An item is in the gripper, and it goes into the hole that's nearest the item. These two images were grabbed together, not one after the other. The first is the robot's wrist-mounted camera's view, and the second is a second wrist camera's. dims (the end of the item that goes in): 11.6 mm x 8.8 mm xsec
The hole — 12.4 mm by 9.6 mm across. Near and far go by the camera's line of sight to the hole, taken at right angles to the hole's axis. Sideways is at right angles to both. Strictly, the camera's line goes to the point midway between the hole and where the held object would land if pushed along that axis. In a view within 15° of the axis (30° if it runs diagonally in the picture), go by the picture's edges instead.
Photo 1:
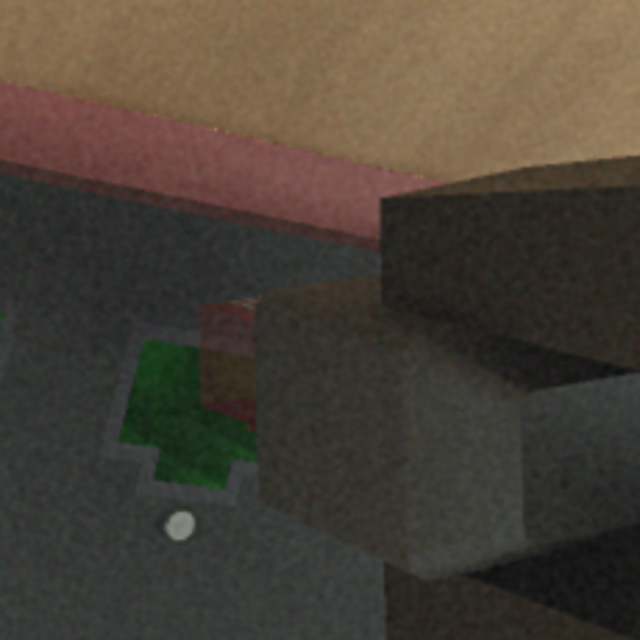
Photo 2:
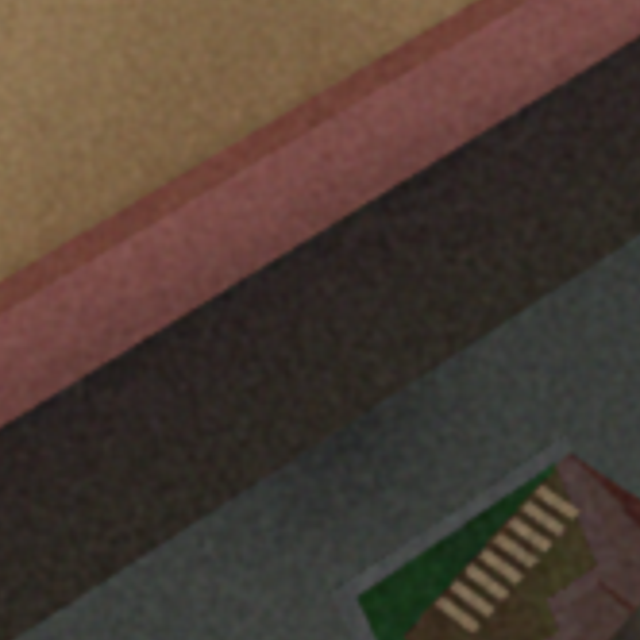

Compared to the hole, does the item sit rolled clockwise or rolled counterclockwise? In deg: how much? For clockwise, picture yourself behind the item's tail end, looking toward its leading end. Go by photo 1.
Counterclockwise, 16.5°
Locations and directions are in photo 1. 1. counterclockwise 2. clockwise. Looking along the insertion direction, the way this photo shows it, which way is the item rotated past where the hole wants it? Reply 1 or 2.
1
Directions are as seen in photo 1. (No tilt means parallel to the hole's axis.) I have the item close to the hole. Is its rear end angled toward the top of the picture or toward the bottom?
Top
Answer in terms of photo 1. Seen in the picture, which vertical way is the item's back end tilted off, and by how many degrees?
Up, 2.8°
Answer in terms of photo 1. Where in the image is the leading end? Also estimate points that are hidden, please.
(277, 342)
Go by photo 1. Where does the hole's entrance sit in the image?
(209, 402)
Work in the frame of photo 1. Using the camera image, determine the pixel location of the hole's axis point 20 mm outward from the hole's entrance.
(332, 469)
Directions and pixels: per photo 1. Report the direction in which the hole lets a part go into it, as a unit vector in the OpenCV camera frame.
[-0.53, -0.02, 0.85]
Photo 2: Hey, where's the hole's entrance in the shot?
(479, 580)
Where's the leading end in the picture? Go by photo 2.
(523, 579)
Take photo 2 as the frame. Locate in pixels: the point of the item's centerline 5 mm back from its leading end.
(576, 618)
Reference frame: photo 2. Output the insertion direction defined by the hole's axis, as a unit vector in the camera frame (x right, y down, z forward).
[-0.61, -0.29, 0.73]
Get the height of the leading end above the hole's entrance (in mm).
9.5 mm
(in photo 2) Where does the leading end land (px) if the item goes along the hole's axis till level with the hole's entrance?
(429, 501)
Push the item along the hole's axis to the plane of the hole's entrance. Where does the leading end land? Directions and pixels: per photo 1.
(221, 317)
